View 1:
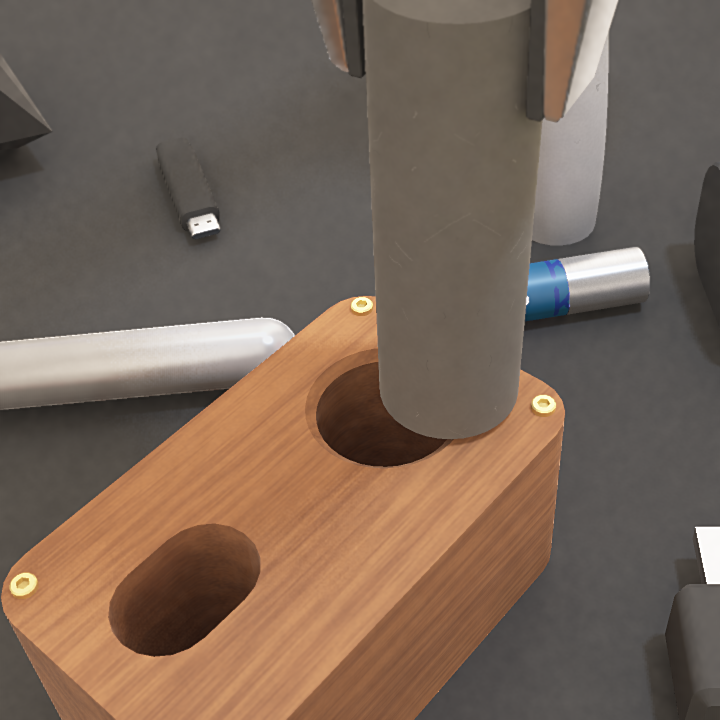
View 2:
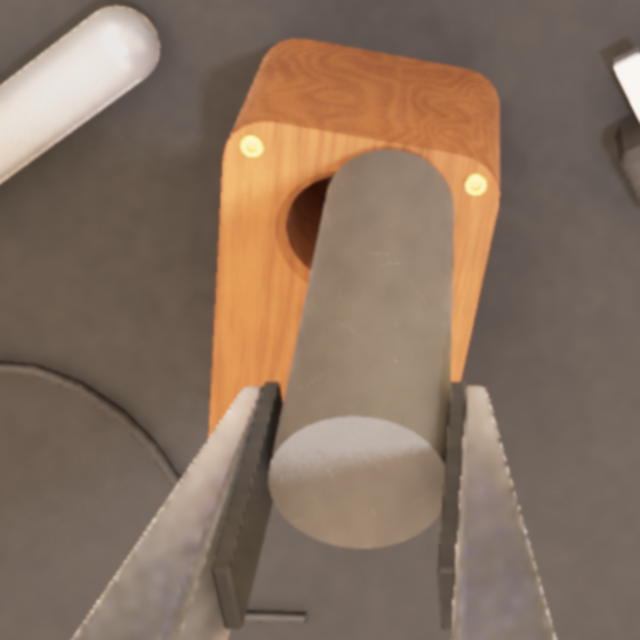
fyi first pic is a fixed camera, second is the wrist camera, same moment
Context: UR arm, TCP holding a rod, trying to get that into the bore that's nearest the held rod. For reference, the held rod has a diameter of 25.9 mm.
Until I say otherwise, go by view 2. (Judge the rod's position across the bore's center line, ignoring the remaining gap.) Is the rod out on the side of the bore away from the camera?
No
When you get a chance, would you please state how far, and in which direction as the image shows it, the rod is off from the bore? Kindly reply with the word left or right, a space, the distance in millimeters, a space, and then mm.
right 7 mm
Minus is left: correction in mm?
-7 mm
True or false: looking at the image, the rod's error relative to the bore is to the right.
True
